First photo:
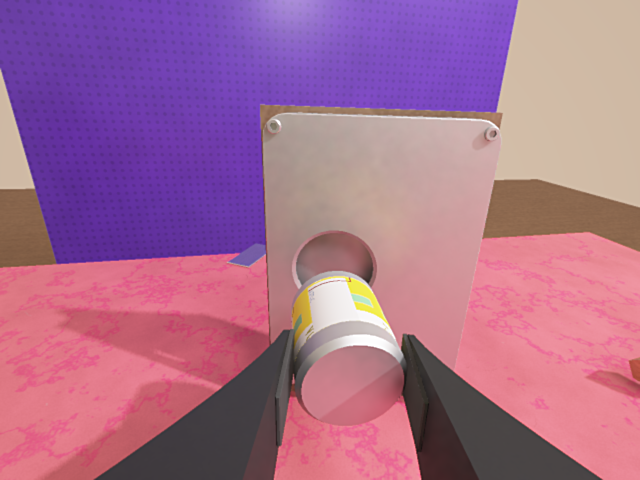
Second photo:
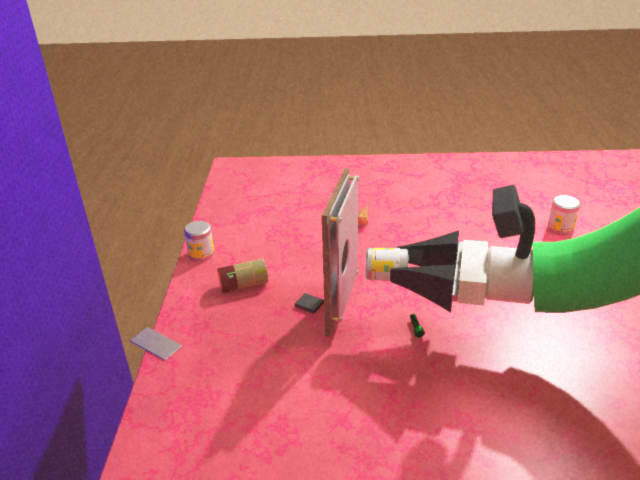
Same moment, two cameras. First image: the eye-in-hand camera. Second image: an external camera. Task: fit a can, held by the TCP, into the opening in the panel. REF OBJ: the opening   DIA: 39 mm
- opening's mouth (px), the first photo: [334, 270]
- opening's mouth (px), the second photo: [345, 257]
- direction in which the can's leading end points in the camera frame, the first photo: [-0.13, -0.36, 0.93]
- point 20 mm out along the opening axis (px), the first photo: [333, 290]
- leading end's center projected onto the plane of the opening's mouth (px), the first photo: [333, 280]
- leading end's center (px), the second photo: [366, 263]
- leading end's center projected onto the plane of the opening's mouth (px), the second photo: [345, 261]
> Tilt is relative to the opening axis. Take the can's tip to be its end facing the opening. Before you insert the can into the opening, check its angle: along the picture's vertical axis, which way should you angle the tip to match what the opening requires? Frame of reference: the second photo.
Up
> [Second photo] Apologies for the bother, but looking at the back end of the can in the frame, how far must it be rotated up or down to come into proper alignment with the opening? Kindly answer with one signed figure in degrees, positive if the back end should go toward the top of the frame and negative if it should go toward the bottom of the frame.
-6°
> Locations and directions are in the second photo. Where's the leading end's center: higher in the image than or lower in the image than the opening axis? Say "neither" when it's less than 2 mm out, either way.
lower
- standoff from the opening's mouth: 24 mm
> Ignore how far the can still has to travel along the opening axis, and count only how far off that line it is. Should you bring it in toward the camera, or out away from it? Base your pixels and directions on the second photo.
In toward the camera
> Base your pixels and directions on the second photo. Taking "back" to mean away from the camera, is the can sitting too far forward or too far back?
too far back
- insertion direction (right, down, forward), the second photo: [-0.97, -0.12, 0.23]
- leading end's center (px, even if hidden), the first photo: [333, 306]
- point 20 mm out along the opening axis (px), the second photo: [362, 259]
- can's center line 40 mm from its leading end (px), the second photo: [401, 265]
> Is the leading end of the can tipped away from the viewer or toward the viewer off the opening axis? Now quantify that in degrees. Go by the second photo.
toward, 7°
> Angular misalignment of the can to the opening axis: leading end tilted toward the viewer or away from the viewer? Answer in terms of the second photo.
toward
